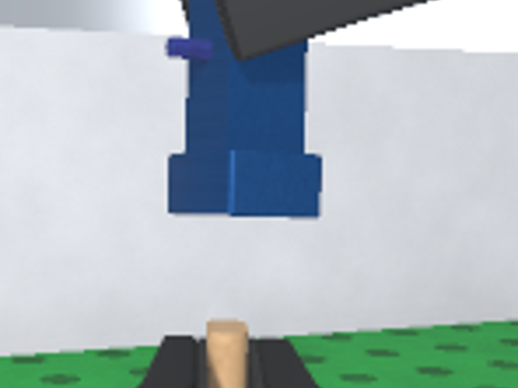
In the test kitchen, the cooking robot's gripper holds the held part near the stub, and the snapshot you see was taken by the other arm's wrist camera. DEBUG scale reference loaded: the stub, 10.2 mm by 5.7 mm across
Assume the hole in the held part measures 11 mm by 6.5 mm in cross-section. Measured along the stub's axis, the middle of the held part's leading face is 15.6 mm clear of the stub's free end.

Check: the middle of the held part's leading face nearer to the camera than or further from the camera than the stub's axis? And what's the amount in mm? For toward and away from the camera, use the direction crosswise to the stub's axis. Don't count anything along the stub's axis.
Can't tell exactly from this view: probably between 9.0 mm nearer and 2.0 mm further. I'd look again from closer, or from another side.

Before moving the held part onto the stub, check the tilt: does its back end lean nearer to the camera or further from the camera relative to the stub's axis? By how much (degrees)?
further, 6 deg

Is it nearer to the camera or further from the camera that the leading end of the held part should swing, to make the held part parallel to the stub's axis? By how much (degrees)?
further, 6 deg

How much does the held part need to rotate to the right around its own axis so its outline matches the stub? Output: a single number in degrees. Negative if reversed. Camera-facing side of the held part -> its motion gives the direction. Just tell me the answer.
-27

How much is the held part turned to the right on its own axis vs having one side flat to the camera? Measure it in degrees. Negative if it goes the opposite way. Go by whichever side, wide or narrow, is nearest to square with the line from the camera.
29

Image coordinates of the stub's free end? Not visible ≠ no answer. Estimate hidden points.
(227, 326)

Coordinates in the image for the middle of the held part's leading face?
(241, 216)

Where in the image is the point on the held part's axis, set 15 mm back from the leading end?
(244, 108)

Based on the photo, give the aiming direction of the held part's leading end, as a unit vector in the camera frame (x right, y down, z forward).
[-0.03, 1.00, -0.01]

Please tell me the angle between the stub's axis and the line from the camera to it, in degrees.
79 deg

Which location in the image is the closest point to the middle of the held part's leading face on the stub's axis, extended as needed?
(230, 215)

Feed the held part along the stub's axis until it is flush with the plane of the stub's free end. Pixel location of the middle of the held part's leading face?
(238, 326)
